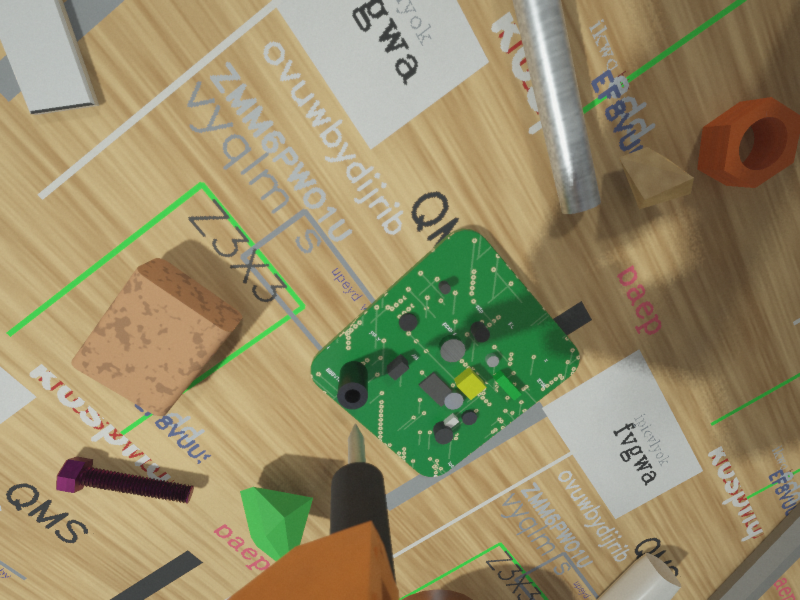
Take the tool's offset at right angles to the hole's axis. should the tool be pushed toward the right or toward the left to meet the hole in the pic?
toward the left
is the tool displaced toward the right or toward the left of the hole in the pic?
toward the right
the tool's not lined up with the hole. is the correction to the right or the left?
to the left
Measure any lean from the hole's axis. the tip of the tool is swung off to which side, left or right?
left
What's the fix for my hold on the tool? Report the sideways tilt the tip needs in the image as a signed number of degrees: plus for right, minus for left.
3°
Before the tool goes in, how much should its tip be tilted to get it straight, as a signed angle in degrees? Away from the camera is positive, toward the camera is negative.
+2°
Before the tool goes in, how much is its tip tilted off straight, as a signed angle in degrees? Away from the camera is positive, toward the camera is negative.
-2°
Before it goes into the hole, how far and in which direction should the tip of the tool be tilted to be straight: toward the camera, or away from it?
2° away from the camera
